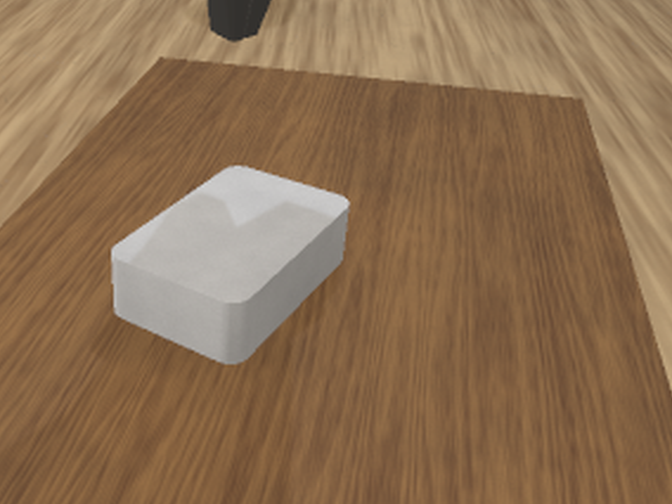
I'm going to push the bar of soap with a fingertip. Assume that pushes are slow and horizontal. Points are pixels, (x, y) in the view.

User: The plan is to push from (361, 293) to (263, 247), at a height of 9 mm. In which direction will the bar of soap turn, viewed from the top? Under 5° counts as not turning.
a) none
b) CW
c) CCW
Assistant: c
